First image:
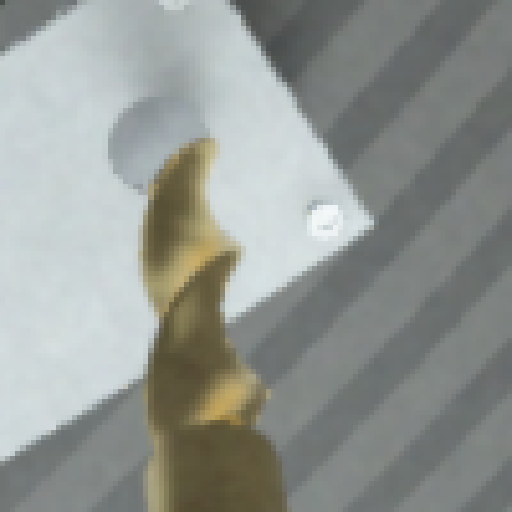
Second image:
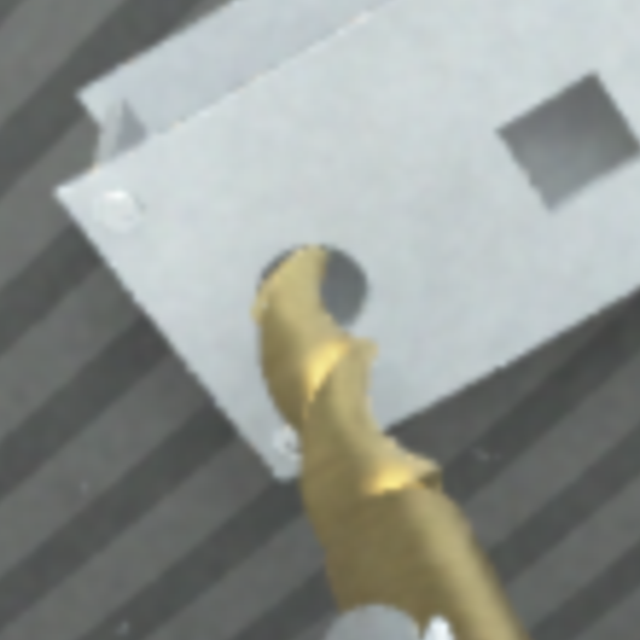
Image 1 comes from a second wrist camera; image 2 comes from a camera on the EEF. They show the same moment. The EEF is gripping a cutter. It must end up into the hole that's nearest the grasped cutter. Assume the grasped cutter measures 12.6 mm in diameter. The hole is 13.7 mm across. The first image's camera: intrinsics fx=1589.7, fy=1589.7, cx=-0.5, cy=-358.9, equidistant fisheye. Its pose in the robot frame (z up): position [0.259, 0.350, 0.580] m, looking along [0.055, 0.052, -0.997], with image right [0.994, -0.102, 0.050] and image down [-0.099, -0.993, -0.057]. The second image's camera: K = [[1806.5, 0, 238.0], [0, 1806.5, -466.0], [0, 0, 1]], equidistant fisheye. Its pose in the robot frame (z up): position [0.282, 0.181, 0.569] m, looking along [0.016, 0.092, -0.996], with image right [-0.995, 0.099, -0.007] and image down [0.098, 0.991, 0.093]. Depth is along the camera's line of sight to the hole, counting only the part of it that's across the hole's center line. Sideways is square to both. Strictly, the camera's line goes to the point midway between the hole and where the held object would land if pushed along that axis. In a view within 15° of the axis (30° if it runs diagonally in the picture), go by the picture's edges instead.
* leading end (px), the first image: [183, 171]
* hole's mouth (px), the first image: [158, 145]
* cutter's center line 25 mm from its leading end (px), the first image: [192, 259]
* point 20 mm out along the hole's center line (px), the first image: [182, 186]
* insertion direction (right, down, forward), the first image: [-0.05, 0.06, 1.00]
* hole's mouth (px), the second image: [313, 293]
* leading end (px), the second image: [289, 286]
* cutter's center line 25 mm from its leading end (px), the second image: [320, 363]
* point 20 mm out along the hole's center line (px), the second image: [318, 378]
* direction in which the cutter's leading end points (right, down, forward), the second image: [-0.11, 0.07, 0.99]
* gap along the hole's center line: 3 mm
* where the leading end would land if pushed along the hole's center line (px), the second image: [288, 273]
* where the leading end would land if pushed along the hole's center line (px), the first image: [179, 164]

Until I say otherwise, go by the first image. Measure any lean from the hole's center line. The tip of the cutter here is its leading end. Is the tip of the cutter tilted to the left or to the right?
The tip is tilted to the right.

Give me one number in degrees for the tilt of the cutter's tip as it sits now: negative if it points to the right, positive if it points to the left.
-10°

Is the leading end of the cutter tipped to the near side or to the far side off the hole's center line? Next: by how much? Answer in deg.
5 degrees to the near side

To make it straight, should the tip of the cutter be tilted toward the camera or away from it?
The tip should be tilted 5° away from the camera.

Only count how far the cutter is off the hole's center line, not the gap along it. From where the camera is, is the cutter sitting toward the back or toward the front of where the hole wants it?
back

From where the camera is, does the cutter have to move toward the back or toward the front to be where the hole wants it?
front
